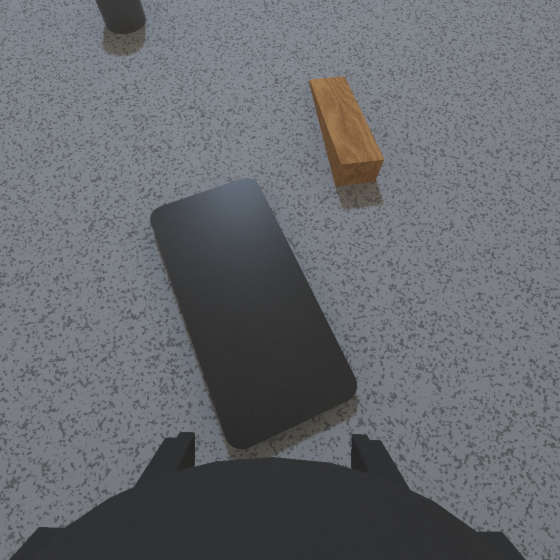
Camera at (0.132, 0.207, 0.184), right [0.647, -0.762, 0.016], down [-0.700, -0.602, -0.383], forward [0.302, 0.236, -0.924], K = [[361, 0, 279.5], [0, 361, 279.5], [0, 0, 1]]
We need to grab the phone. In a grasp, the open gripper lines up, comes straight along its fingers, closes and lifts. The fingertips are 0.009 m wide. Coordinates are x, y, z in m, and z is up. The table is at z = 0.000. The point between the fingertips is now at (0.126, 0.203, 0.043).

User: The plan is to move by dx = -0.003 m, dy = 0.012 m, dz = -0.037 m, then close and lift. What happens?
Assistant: It slips out of the fingers as they lift.
